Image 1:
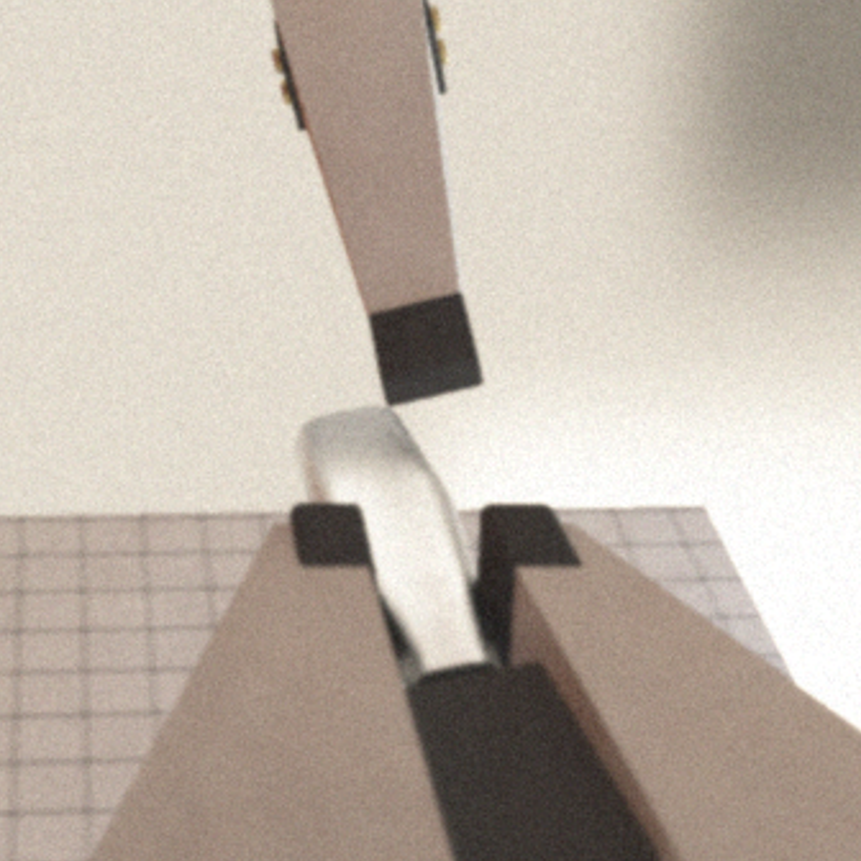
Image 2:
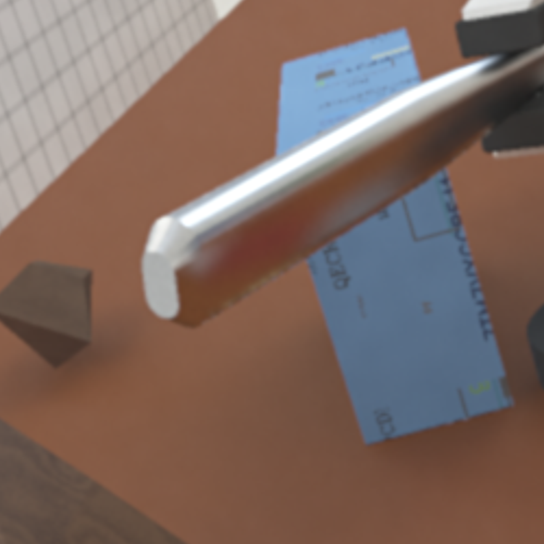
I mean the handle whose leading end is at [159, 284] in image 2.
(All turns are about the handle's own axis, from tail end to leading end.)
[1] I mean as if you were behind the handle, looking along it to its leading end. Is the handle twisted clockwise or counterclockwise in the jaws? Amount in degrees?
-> Counterclockwise, 11.9°
